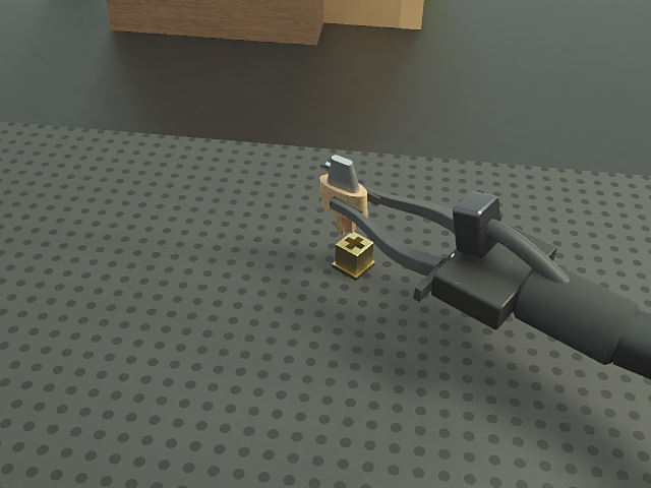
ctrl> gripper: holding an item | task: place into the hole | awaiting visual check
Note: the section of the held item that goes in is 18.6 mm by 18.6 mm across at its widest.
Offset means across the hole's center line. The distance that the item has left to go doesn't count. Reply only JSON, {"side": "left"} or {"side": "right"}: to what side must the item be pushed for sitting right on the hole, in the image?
{"side": "right"}
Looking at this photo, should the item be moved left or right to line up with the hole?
It should be moved right.
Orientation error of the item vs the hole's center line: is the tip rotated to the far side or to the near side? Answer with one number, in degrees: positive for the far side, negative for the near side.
5.3
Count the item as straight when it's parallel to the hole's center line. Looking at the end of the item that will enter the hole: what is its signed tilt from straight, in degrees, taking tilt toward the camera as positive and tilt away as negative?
-5.3°
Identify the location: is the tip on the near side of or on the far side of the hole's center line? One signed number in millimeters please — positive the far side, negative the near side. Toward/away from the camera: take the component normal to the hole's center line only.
5
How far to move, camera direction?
5 mm toward the camera.
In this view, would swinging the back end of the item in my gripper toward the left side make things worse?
Yes
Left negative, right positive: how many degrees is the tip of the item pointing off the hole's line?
3.9°
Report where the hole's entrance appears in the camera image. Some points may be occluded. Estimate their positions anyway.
(354, 243)
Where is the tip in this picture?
(345, 228)
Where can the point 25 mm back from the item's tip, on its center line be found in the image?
(344, 208)
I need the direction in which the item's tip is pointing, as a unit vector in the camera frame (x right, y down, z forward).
[0.06, 0.69, 0.72]
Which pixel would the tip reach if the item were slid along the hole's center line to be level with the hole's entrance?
(345, 239)
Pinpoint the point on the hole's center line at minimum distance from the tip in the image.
(355, 231)
